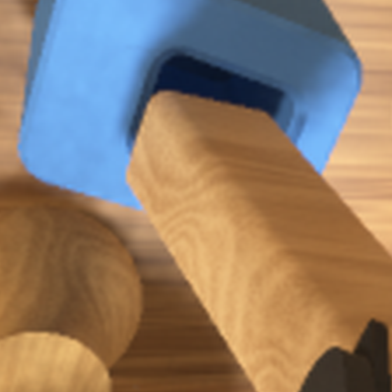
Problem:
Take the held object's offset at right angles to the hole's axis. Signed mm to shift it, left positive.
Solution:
-3 mm
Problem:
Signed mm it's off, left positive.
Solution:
3 mm
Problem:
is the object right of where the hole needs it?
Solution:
no
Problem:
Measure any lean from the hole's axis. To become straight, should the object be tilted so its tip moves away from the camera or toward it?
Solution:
It should be tilted so its tip moves away from the camera.
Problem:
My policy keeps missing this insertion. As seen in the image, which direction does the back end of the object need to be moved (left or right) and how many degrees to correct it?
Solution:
Left, 14 degrees
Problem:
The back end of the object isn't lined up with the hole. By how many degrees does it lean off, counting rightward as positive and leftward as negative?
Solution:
+14°
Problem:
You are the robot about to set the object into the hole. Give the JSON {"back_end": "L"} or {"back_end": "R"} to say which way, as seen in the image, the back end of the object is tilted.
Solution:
{"back_end": "R"}
